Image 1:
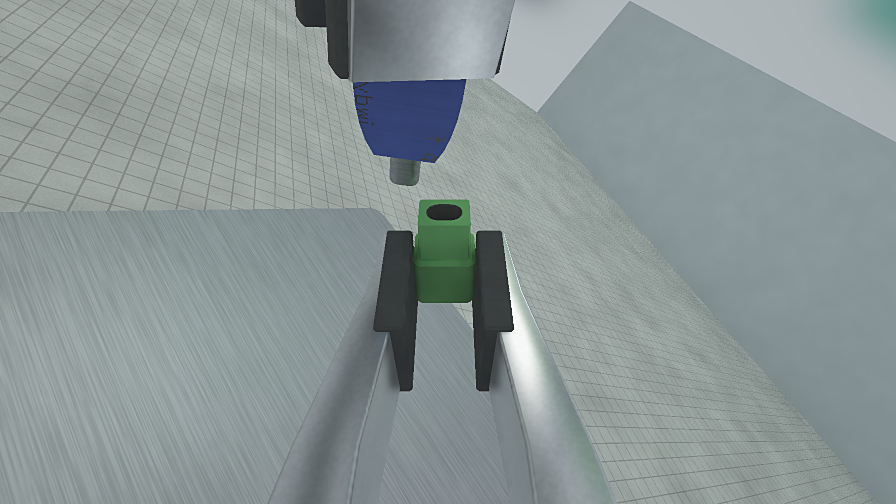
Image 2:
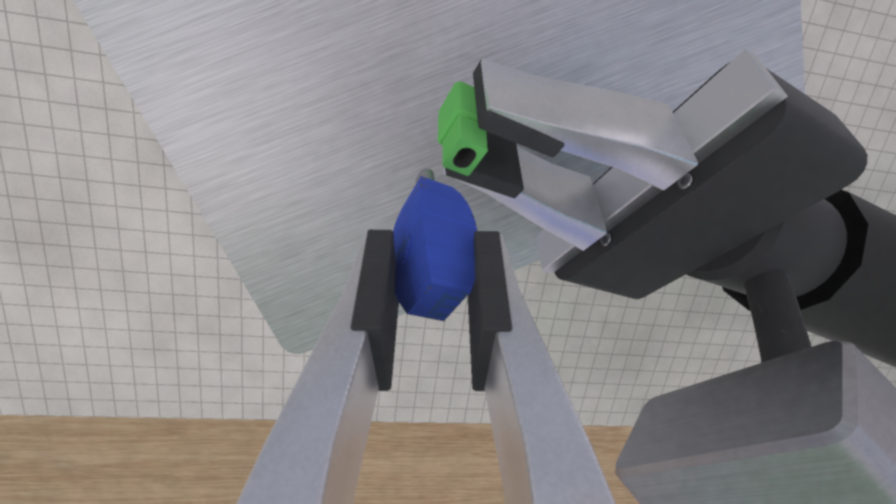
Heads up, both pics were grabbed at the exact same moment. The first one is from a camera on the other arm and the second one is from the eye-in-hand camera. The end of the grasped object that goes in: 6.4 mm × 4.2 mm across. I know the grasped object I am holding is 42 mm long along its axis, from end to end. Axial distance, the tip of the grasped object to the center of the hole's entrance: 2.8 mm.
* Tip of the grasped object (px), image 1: (404, 179)
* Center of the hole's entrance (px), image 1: (444, 212)
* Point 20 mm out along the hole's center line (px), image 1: (443, 123)
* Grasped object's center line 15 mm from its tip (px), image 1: (408, 117)
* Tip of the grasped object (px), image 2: (424, 177)
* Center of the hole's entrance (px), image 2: (464, 158)
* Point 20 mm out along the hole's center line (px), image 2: (465, 214)
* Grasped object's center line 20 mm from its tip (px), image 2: (430, 228)
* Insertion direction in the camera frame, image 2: [0.01, -0.82, 0.58]
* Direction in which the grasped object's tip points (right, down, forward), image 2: [-0.10, -0.75, 0.65]
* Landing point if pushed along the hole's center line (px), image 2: (425, 169)
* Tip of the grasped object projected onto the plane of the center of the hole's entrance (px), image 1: (405, 190)

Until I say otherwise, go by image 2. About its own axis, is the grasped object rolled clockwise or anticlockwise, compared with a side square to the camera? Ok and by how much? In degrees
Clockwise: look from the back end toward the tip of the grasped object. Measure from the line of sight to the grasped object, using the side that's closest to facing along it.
30.7 deg clockwise

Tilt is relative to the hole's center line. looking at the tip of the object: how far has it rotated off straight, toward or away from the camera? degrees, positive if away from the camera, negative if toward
+5.9°

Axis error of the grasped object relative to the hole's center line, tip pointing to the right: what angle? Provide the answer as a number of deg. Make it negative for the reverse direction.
-6.1

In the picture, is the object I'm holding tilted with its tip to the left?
Yes

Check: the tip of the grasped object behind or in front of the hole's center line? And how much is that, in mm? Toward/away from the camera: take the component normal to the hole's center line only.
4.6 mm behind

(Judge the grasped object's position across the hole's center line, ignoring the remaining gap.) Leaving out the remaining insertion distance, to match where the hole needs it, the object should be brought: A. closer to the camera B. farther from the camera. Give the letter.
A

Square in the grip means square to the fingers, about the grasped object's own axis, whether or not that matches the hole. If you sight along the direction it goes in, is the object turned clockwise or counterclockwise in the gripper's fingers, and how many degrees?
Clockwise, 26.7 degrees

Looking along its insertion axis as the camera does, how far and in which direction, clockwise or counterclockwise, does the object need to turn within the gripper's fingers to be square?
It needs to turn 26.7° counterclockwise in the fingers.

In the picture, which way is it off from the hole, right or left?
left

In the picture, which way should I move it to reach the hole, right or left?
right

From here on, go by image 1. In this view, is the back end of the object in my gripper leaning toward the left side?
No
